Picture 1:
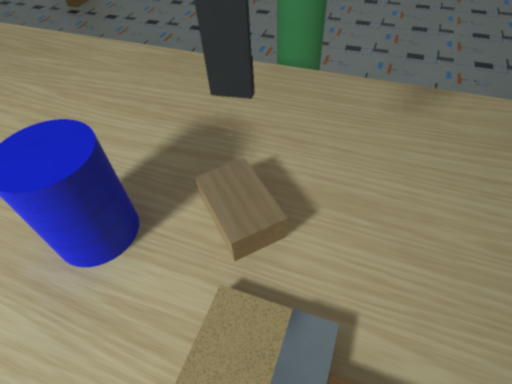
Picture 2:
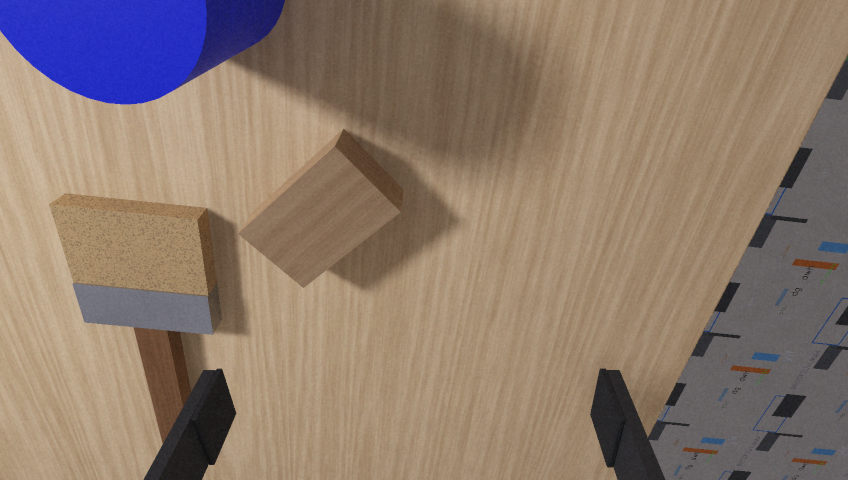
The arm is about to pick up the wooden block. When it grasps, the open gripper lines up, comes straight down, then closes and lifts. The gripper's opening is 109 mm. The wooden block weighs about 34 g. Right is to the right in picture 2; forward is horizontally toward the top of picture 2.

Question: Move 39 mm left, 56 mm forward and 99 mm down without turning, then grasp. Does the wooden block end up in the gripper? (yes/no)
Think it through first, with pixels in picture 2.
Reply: Open fingertips: [196, 111] and [458, 106]
Their height above the table: 13 mm
Way in: clear.
Between the pads: nothing. They close 3 mm to the side of it.
Answer: no
